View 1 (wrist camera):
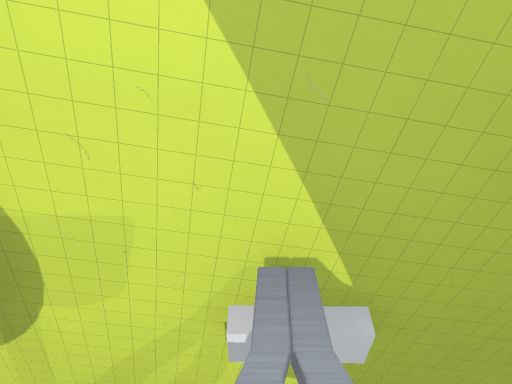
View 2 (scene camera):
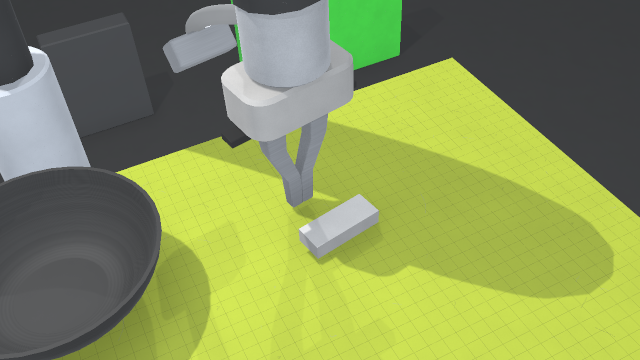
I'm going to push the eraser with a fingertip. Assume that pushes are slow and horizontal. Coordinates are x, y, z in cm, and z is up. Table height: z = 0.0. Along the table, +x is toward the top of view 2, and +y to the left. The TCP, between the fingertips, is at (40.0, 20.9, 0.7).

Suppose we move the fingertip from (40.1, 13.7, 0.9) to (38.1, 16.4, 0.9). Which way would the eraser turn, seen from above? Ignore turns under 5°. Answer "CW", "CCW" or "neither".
neither
